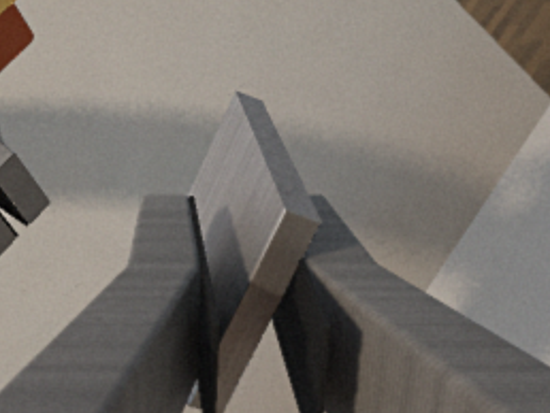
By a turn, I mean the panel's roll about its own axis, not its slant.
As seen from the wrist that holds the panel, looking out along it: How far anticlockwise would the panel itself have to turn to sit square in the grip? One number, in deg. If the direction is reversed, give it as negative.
+21.3
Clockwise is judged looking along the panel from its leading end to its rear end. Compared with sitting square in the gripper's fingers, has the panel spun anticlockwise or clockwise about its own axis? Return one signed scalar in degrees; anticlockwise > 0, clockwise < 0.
+21.3
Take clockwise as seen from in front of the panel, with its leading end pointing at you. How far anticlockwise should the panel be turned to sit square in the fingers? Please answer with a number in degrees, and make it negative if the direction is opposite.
-21.3
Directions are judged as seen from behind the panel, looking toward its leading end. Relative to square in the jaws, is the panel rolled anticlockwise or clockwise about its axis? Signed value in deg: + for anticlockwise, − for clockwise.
-21.3
